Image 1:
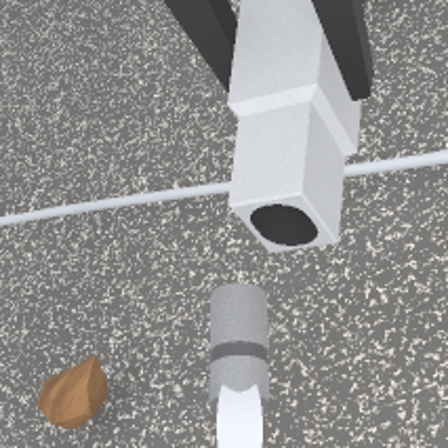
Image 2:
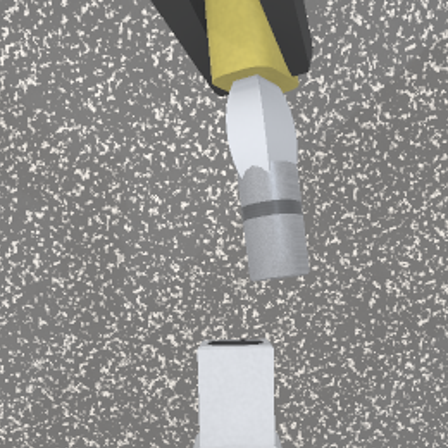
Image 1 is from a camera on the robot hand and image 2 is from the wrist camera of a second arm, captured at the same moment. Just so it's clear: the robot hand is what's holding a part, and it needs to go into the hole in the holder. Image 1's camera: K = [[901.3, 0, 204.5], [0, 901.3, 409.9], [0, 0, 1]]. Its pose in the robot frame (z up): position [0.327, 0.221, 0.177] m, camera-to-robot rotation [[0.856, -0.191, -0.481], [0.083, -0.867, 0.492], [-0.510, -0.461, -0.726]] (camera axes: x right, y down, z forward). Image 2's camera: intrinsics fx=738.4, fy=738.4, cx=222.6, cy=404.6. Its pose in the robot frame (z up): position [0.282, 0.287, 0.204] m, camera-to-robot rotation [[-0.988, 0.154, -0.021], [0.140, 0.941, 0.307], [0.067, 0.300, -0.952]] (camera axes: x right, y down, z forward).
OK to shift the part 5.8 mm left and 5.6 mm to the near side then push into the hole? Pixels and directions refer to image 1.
Not yet. That move goes the wrong way. Swing the part's back end 6 deg left, pivoting on its tip. Twist it 26 deg counterclockwise, as seen from its back end. Move the part 5.8 mm right and 5.6 mm to the near side. Then slide it straight in.
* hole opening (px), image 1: (284, 225)
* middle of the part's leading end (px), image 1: (238, 300)
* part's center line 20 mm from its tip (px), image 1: (239, 420)
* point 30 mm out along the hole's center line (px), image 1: (265, 408)
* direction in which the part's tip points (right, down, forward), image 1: [0.00, -0.94, 0.34]
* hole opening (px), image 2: (235, 342)
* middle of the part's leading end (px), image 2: (280, 277)
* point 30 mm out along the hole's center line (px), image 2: (231, 157)
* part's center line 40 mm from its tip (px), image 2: (250, 29)
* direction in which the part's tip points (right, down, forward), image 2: [0.13, 0.98, 0.13]
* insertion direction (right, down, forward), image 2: [0.02, 0.99, 0.16]
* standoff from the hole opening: 10.6 mm
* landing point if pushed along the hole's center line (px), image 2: (280, 340)
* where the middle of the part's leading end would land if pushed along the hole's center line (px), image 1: (245, 240)
